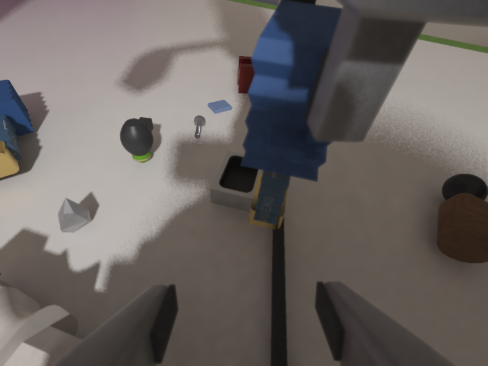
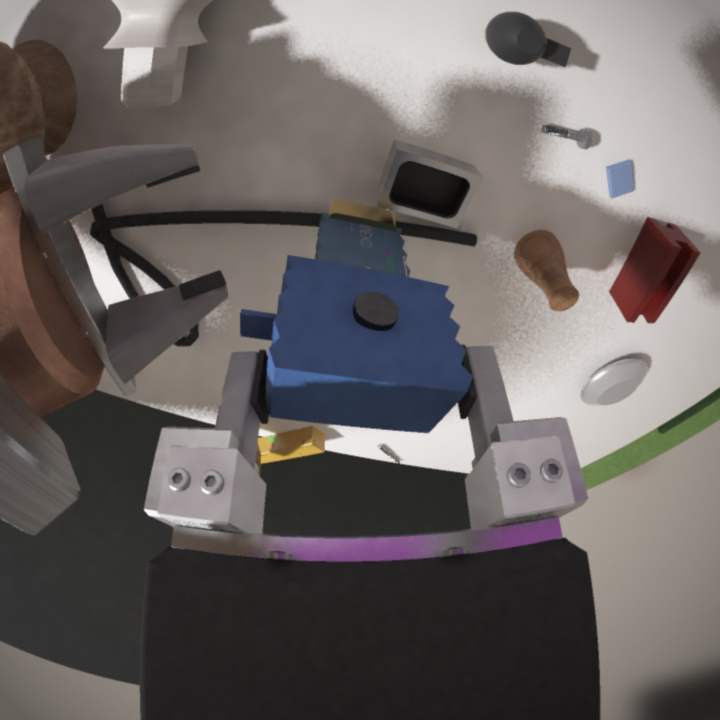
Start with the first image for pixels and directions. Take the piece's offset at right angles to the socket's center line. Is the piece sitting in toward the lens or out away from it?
in

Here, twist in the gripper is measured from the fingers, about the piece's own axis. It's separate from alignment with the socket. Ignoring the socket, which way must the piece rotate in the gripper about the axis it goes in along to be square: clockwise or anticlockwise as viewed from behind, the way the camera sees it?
anticlockwise

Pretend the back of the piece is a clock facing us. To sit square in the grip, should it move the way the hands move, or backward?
It should move backward, 15°.

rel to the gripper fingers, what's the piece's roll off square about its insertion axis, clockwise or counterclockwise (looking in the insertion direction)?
clockwise

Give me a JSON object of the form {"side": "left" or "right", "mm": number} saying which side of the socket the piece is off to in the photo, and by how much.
{"side": "right", "mm": 19.0}

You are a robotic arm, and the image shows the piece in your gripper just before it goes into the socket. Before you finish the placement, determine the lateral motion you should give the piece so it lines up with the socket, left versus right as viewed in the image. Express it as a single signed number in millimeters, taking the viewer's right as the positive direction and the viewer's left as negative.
-19.0 mm
